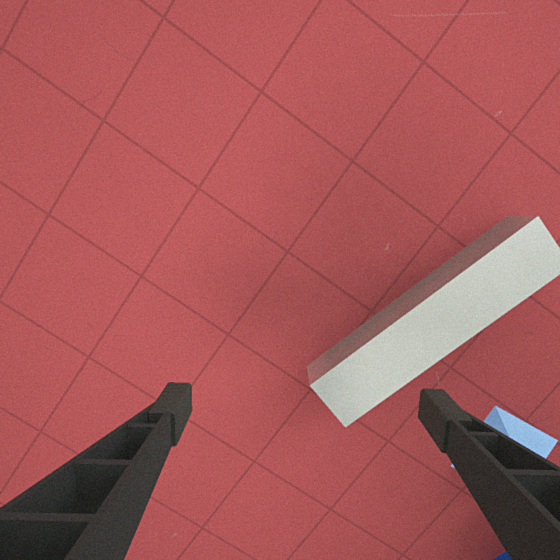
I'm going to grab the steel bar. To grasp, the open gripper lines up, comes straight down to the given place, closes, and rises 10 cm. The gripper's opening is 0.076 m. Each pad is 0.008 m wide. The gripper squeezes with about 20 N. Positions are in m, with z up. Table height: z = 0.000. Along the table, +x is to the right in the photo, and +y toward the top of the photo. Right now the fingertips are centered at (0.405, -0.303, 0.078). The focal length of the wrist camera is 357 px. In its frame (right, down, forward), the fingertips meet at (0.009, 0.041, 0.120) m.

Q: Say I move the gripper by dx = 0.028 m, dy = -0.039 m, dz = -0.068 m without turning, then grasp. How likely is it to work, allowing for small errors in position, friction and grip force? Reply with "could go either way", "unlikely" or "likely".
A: unlikely
